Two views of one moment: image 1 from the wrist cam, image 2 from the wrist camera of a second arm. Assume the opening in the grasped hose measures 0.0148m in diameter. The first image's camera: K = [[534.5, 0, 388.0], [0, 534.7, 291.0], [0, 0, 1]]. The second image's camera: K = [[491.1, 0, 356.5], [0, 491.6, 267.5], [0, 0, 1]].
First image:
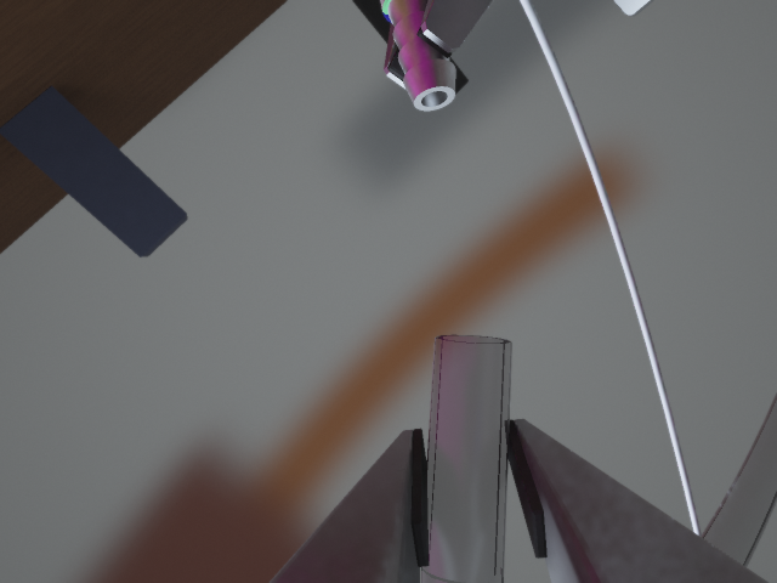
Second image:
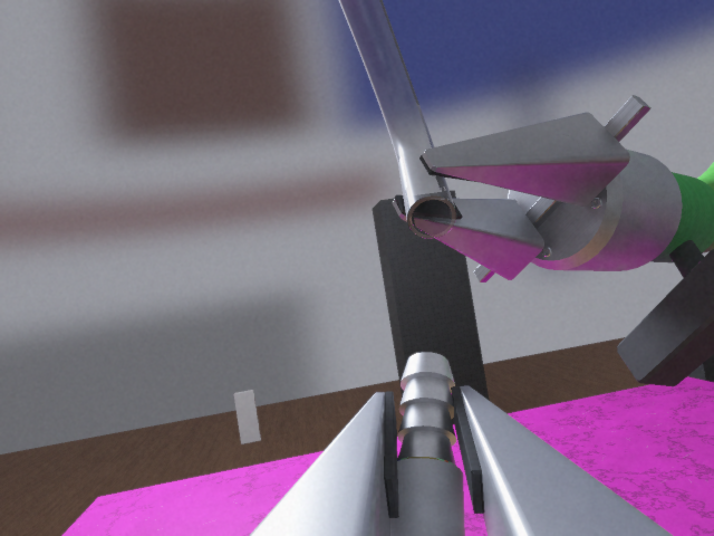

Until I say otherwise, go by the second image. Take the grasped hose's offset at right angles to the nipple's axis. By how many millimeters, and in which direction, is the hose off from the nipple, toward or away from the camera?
4.7 mm away from the camera
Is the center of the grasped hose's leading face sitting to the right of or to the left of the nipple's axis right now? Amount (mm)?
right, 0.3 mm
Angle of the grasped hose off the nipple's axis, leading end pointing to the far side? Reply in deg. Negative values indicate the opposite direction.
-14
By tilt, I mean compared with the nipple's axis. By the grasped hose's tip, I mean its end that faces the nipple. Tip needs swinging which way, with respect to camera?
Away from the camera.
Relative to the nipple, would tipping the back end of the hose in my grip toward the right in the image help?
Yes
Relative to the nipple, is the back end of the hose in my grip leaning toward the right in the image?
No
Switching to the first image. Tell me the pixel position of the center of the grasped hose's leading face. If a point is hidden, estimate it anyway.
(473, 339)
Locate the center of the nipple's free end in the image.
(434, 99)
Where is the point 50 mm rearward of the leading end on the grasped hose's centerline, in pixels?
(461, 566)
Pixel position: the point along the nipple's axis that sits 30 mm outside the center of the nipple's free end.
(458, 204)
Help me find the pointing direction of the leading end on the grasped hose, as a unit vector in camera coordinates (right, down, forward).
[0.08, -0.98, 0.18]
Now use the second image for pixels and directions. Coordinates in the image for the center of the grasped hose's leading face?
(431, 217)
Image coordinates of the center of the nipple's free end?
(428, 363)
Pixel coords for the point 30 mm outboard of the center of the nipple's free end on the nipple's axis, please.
(429, 280)
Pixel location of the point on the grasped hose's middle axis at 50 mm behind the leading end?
(418, 165)
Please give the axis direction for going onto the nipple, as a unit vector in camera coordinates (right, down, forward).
[-0.11, 0.74, -0.66]
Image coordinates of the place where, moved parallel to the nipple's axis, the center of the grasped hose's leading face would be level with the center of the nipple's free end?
(429, 372)
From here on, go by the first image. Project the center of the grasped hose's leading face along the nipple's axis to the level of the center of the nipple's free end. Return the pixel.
(419, 97)
